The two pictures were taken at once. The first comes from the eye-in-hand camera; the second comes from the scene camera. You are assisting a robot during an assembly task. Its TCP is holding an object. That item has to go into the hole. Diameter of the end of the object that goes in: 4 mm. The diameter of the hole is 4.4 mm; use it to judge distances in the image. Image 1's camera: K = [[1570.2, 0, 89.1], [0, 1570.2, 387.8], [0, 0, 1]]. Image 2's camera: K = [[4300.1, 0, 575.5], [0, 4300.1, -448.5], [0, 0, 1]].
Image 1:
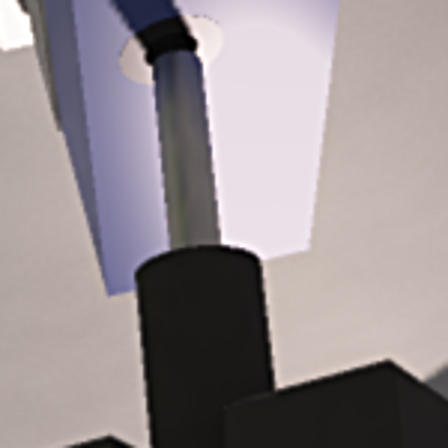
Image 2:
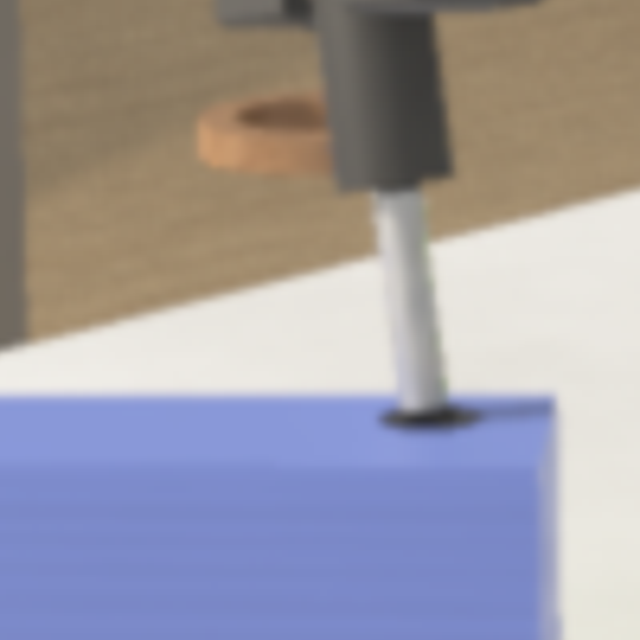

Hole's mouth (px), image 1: [171, 50]
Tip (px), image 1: [176, 57]
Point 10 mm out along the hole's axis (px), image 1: [204, 154]
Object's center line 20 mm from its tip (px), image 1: [200, 294]
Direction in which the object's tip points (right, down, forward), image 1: [-0.08, -0.95, 0.30]
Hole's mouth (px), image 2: [431, 417]
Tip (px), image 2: [425, 413]
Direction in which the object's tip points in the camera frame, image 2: [0.13, 0.99, -0.10]
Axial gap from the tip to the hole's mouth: 0.4 mm
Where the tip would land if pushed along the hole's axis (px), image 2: [425, 418]
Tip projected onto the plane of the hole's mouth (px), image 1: [174, 53]
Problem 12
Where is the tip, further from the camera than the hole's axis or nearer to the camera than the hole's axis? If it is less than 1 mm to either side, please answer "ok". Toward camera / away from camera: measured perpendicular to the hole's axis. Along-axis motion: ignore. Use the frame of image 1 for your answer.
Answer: ok
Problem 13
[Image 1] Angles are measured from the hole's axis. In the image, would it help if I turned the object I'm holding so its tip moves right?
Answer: No
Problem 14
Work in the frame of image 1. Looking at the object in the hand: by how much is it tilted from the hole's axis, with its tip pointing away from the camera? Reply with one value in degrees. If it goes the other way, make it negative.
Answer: -5.8
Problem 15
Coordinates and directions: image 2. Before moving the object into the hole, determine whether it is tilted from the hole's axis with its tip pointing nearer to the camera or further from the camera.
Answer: Nearer
